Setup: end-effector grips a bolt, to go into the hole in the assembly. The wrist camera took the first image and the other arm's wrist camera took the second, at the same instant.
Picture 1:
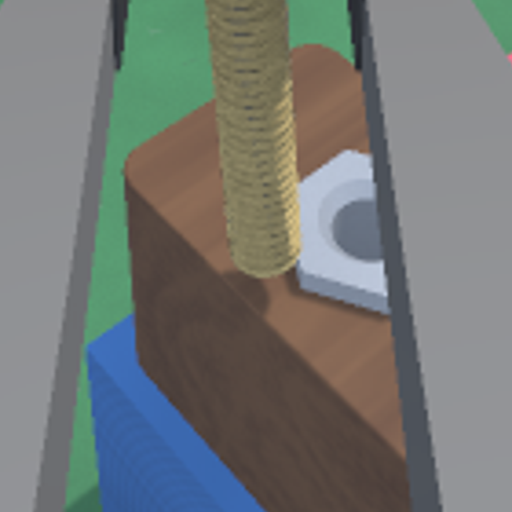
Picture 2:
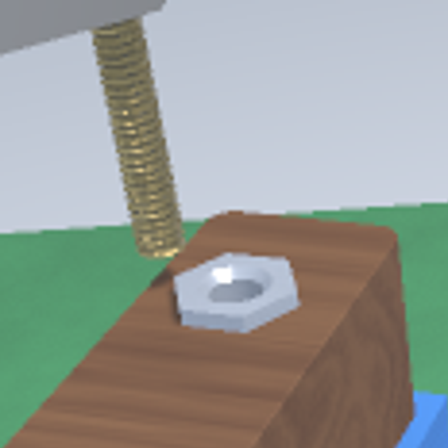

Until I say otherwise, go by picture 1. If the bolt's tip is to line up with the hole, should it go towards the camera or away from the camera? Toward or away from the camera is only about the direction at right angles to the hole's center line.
away
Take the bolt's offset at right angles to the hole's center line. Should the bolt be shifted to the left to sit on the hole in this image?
No
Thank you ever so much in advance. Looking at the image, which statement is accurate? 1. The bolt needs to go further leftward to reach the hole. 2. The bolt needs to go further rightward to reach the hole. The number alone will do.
2
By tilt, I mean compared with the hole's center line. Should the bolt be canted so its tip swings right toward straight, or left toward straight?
Left
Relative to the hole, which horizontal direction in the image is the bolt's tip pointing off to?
Right
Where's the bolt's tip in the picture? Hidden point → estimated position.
(265, 248)
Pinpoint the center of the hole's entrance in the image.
(369, 219)
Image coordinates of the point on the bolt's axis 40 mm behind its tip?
(248, 27)
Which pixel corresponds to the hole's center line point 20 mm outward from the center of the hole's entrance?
(376, 119)
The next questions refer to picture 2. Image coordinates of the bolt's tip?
(162, 248)
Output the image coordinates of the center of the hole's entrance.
(234, 284)
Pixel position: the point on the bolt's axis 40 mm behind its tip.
(122, 56)
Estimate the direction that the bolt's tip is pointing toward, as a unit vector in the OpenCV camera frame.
[0.06, 0.84, 0.54]
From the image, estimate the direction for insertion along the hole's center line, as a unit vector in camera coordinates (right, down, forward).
[0.03, 0.82, 0.57]
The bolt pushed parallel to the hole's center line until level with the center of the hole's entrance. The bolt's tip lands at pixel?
(165, 266)
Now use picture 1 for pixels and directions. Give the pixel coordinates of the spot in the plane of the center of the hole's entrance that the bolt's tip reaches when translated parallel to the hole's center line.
(265, 268)
